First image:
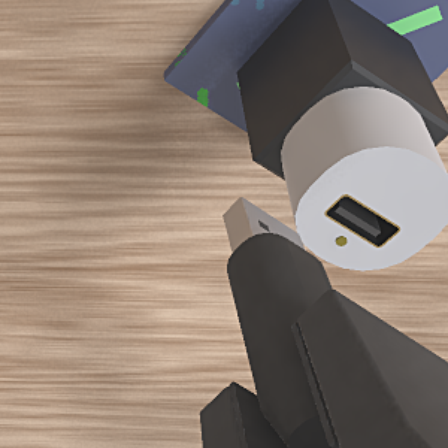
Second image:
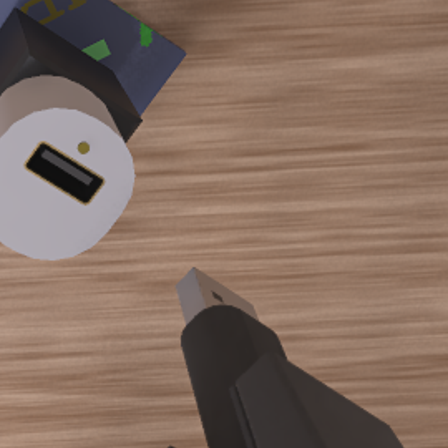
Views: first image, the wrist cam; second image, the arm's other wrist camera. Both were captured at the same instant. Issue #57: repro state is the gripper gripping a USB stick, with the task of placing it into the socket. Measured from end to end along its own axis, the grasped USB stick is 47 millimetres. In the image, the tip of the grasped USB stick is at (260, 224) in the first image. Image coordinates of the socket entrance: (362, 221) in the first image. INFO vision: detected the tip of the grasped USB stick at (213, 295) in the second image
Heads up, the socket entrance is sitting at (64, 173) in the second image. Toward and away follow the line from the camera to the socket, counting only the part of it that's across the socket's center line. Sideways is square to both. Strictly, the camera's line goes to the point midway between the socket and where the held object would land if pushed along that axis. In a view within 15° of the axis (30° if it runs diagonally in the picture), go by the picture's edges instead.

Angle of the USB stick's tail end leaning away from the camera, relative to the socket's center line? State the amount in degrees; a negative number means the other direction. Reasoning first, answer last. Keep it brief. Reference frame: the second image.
Tip at (213, 295)
10 mm back along its center line: (226, 333)
If it were straight, that would be at (231, 327)
The difference has a component of 3.9 px farther from the camera
At about 5.95 px/mm, that's 3.9 / 5.95 = 0.7 mm
Its tail end leans asin(0.7 / 10) = 4° that way, so its tip points closer to the camera
Answer: 4

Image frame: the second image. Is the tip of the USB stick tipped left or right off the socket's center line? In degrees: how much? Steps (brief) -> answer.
Tip at (213, 295)
10 mm back along its center line: (226, 333)
If it were straight, that would be at (231, 327)
The difference has a component of 6.2 px left
At about 7.07 px/mm, that's 6.2 / 7.07 = 0.9 mm
Its tail end leans asin(0.9 / 10) = 5° that way, so its tip points right
Answer: Right, 5°

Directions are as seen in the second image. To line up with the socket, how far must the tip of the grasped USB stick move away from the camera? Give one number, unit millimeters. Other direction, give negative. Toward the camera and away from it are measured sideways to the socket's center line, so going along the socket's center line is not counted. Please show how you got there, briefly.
The second image: tip at (213, 295), socket at (64, 173)
The first image: tip at (260, 224), socket at (362, 221)
Let g be the gap along the axis, d the offset away from the second image's camera, and s the offset to the right in the second image
s ≈ 13.9 mm
In the second image it looks 24.7 mm out along the axis: 0.37 g + 0.92 d - 0.1 s = 24.7
In the first image it looks -3.4 mm out along the axis: 0.63 g - 0.77 d + 0.03 s = -3.4
Solving: g = 19.2 mm, d = 20.6 mm
Answer: -20.6

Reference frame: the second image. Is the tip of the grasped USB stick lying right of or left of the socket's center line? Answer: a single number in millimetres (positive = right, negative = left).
13.9
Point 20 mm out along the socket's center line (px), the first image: (386, 297)
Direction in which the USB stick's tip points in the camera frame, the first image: [0.05, -0.46, 0.88]
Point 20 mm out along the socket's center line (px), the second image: (79, 221)
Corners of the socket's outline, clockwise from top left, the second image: (42, 141), (104, 180), (86, 204), (24, 166)
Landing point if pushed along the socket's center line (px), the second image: (186, 243)
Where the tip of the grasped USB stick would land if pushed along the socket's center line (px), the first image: (248, 155)
